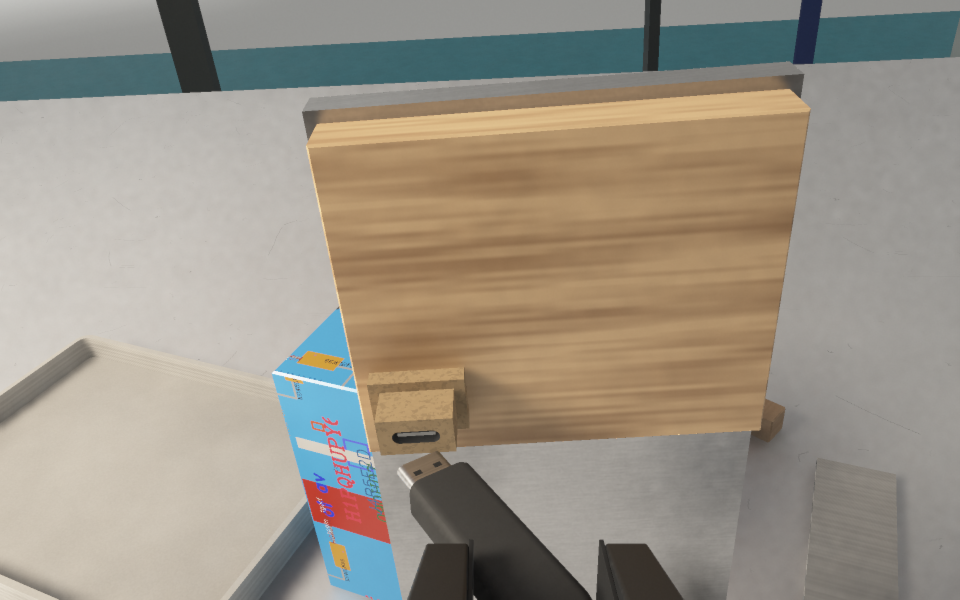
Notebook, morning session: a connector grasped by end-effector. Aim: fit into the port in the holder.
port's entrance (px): (416, 437)
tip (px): (418, 462)
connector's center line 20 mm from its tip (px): (482, 538)
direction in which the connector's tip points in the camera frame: [-0.54, -0.41, 0.74]
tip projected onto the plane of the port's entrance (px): (420, 438)
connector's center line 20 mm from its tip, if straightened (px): (409, 560)
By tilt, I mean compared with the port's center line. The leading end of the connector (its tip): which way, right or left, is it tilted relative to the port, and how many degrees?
Left, 31.9°
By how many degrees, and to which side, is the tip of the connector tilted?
31.9° to the left
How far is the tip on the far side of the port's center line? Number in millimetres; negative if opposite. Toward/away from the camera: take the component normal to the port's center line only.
0
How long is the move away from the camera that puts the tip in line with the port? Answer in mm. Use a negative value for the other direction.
0
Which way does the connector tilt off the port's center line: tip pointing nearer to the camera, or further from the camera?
further
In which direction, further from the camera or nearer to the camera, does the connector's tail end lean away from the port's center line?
nearer
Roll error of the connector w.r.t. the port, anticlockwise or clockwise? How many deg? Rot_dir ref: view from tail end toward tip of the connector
clockwise, 4.4°
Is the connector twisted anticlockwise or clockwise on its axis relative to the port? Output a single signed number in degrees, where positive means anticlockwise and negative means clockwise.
-4.4
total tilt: 32.7°
